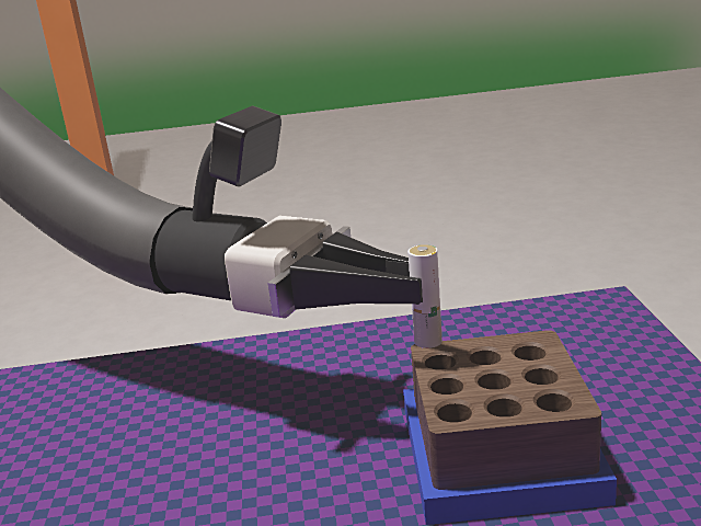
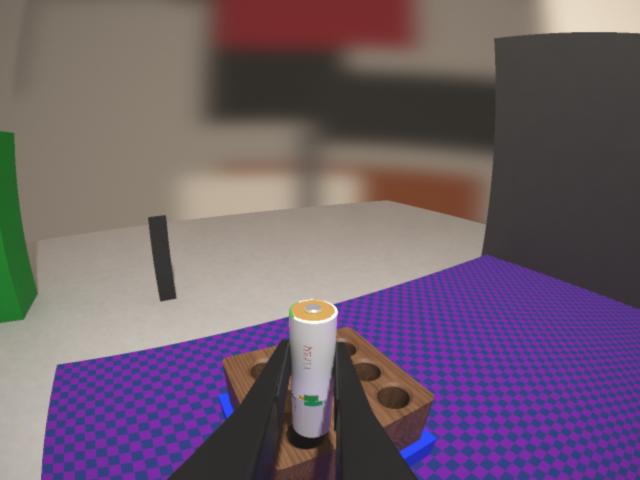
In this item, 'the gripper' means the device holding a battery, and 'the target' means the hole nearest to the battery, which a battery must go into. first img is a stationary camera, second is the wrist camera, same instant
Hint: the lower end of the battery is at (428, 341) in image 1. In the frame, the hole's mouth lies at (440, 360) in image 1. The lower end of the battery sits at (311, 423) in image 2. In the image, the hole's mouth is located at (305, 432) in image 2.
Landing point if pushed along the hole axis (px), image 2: (311, 441)
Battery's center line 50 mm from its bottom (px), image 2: (312, 342)
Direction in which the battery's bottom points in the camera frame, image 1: [0.09, 0.91, 0.40]
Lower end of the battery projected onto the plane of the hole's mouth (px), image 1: (429, 361)
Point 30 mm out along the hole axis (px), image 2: (305, 393)

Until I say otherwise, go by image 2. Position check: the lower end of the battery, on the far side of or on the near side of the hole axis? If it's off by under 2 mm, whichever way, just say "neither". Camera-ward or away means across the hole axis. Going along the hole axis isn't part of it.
Near side

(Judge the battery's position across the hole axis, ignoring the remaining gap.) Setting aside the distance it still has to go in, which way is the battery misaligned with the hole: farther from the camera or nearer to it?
Nearer
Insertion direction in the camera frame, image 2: [-0.02, 0.96, 0.28]
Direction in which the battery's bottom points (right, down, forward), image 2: [-0.02, 0.96, 0.28]
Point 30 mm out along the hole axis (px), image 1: (437, 319)

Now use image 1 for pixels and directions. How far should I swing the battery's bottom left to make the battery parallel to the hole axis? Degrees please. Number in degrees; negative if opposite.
0.0
